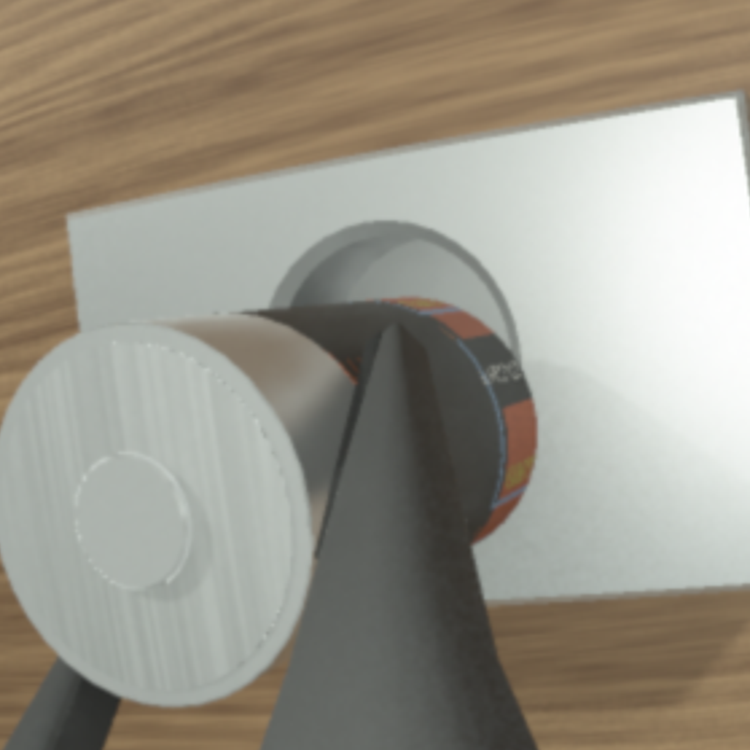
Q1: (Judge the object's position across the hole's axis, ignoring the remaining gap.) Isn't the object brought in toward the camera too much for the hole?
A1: Yes
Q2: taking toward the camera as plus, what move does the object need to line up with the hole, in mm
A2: -5.5 mm
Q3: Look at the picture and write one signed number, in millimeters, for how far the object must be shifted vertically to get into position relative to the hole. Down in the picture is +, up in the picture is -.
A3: -9.0 mm
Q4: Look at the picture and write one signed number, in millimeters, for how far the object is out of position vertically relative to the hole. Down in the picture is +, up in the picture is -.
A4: +9.0 mm
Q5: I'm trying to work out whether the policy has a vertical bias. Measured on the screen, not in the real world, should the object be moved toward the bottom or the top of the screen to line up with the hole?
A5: Top
